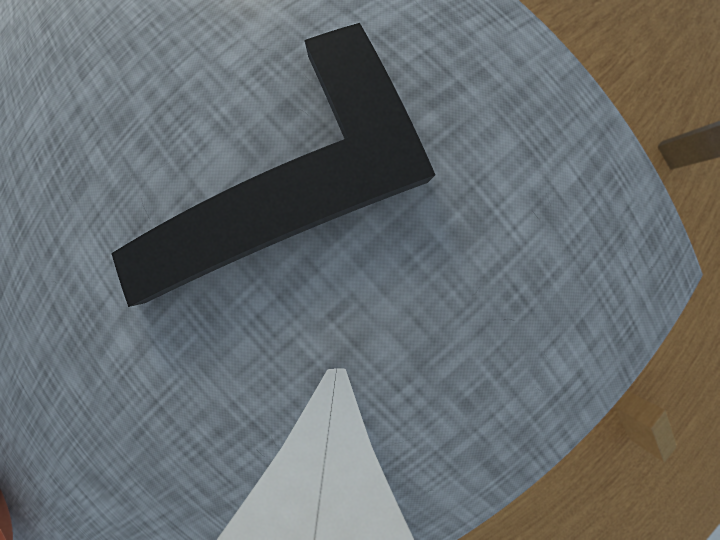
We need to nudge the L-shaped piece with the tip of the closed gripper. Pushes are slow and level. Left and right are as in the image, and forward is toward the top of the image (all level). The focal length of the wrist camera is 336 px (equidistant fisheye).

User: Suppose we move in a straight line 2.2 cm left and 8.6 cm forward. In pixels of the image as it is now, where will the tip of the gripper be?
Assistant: (284, 170)

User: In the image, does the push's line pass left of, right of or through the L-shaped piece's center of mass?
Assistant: Through it

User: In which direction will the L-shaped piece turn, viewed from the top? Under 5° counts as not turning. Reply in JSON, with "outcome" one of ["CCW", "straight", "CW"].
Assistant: {"outcome": "straight"}

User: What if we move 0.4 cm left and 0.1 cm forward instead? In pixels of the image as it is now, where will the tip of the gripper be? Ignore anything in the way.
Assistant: (328, 369)

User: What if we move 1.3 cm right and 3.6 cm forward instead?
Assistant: (366, 289)

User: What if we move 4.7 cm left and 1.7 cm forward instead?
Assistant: (229, 330)
